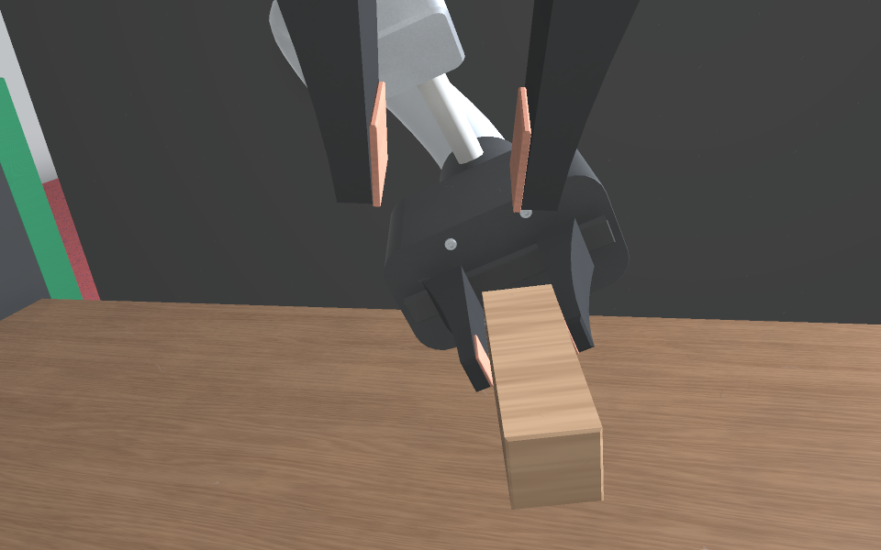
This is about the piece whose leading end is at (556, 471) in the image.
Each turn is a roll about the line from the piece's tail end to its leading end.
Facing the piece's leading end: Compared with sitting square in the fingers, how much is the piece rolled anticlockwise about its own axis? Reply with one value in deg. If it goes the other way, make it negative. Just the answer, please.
-18.0
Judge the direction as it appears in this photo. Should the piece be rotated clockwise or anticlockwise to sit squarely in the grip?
Anticlockwise
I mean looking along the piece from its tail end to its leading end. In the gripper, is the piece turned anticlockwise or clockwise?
Anticlockwise
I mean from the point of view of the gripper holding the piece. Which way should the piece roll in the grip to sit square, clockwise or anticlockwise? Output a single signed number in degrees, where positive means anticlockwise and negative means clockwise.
-18.0
